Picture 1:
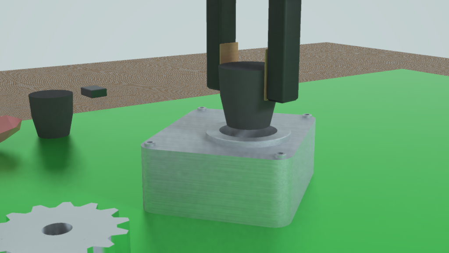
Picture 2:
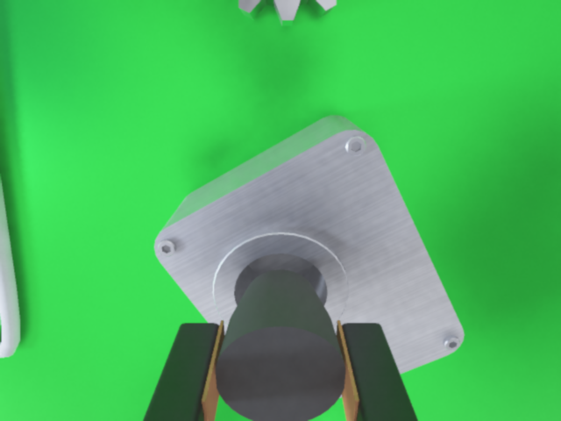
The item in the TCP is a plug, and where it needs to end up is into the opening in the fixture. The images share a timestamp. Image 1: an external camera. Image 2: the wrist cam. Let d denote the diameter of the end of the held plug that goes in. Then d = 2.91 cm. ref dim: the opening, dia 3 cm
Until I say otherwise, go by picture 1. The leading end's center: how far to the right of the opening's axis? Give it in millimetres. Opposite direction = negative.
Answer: 0
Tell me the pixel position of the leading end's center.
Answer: (248, 124)
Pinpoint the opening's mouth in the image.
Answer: (248, 129)
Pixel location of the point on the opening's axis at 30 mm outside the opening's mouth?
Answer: (248, 72)
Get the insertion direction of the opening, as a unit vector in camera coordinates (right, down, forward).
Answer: [0.00, 0.97, 0.25]
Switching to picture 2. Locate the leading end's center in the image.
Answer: (280, 300)
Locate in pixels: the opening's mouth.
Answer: (280, 294)
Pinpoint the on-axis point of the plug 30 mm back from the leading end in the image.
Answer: (280, 378)
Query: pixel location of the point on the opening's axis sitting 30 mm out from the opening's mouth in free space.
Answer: (280, 368)
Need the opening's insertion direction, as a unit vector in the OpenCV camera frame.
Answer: [0.00, -0.38, 0.93]
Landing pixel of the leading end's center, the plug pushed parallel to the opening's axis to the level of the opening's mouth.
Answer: (280, 294)
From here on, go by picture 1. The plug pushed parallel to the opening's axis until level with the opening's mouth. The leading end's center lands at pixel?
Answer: (248, 129)
